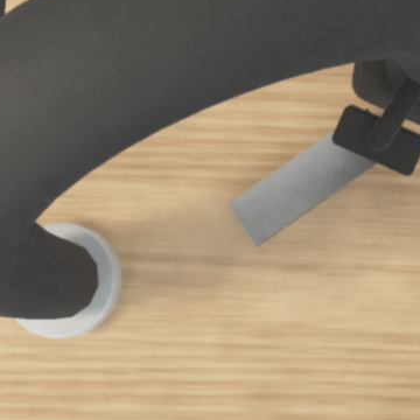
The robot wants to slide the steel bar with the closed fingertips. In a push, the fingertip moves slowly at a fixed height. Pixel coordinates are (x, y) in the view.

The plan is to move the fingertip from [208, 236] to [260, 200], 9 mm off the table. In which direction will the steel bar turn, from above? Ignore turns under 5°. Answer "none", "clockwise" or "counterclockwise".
none
